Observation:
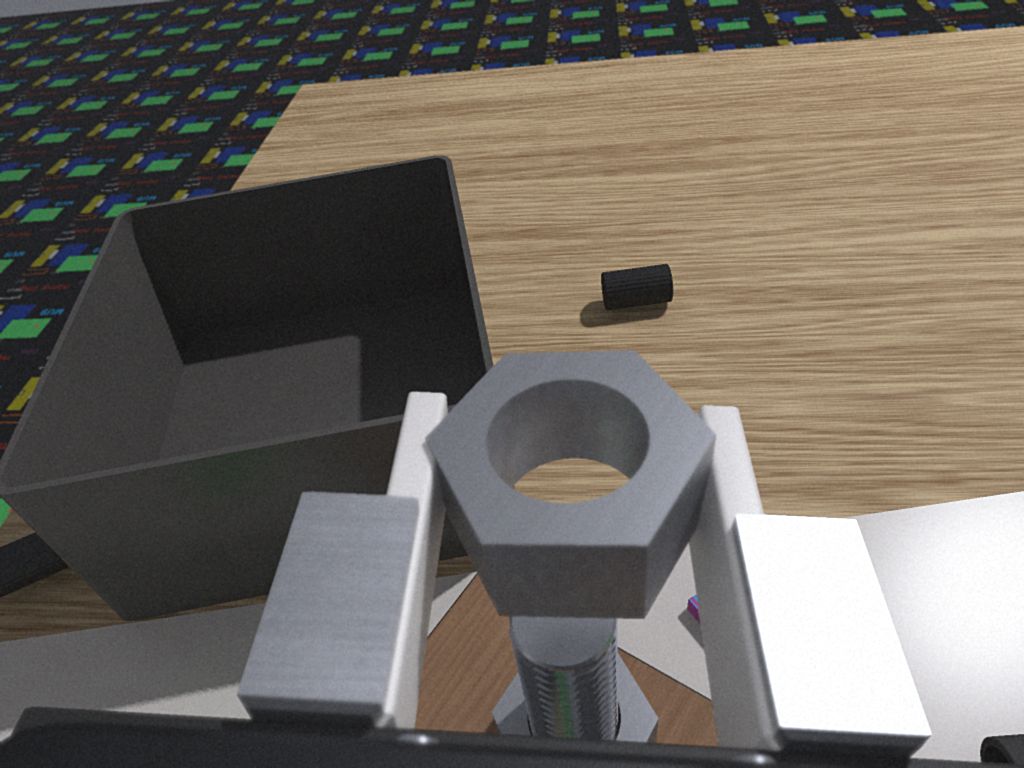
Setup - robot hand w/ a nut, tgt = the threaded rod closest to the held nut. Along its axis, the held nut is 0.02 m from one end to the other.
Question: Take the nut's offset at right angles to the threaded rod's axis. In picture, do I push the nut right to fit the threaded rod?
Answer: No

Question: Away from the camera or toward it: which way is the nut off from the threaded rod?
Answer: toward

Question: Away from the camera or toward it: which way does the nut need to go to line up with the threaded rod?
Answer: away

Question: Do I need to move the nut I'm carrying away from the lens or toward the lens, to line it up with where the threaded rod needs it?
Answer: I need to move it away from the lens.
